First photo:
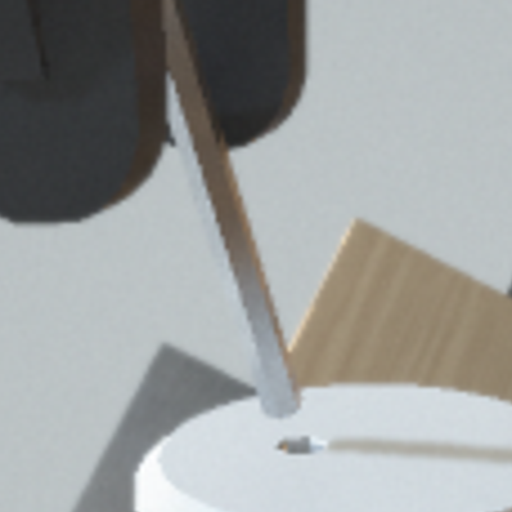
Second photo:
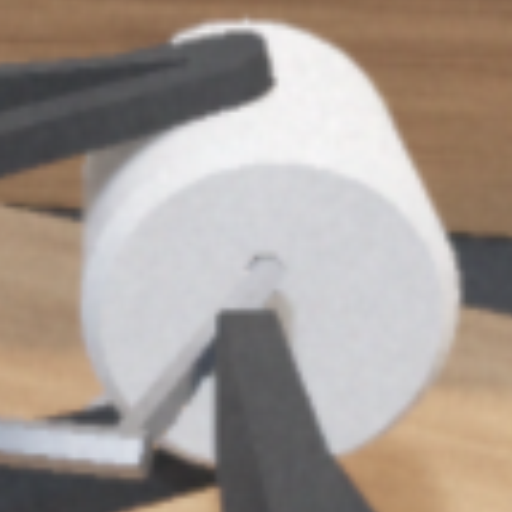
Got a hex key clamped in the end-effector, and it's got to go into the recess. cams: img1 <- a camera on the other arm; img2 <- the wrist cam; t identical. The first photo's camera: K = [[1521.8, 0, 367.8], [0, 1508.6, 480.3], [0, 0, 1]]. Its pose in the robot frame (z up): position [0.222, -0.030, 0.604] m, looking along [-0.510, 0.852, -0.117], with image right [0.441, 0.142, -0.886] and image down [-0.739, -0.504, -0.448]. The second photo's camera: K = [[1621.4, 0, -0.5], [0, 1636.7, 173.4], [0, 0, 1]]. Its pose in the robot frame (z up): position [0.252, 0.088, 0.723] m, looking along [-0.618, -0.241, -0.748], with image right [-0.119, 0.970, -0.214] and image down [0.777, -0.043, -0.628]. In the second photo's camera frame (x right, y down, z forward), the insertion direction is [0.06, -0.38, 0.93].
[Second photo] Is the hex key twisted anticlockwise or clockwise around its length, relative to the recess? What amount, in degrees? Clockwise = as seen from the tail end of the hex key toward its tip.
Unclear from this view: somewhere between 20.0° clockwise and 12.0° anticlockwise. A closer look or another angle would help.
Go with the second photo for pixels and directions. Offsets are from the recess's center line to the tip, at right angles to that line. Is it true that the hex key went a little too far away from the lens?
No
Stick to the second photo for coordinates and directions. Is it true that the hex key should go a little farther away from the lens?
Yes
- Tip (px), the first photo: (284, 408)
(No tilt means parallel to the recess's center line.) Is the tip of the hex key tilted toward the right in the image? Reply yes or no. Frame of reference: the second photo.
yes
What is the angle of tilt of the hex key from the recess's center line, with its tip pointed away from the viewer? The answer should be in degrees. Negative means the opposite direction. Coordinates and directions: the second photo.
11.8
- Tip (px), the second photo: (269, 272)
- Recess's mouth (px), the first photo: (301, 445)
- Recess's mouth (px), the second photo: (265, 272)
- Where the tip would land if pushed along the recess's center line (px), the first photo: (285, 444)
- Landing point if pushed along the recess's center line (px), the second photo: (266, 258)
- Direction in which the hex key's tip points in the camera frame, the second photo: [0.39, -0.24, 0.89]
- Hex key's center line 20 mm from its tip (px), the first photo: (215, 190)
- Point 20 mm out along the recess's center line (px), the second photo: (288, 374)
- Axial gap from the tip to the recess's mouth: 3 mm
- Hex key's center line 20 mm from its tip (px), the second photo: (211, 343)
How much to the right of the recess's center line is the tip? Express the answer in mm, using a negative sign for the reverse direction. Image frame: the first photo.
-1
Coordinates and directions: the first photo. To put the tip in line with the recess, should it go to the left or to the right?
Right
